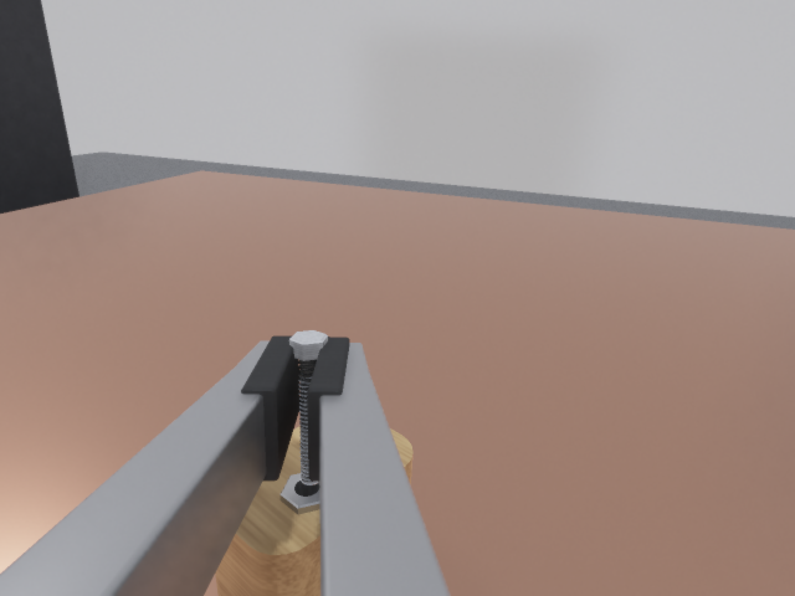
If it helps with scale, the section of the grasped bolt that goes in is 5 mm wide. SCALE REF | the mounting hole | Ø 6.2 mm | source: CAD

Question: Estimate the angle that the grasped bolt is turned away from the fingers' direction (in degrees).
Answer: 90
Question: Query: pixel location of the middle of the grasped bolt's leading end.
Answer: (310, 479)
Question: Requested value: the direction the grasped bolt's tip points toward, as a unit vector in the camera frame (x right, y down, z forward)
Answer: [-0.04, 0.96, 0.27]
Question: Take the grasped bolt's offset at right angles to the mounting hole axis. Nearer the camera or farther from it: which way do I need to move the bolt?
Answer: Nearer the camera.
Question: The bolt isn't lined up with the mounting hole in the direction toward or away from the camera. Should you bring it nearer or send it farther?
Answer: Nearer
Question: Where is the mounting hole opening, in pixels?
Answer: (307, 487)
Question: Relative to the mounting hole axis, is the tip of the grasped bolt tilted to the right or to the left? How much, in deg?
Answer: 1° left
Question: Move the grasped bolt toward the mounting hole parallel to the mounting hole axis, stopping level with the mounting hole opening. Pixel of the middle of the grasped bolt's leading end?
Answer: (310, 484)
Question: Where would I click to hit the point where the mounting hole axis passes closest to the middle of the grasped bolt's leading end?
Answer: (306, 483)
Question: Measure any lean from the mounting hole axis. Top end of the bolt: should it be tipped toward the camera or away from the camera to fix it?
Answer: toward
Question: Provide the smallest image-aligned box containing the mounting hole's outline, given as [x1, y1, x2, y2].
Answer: [294, 478, 319, 496]
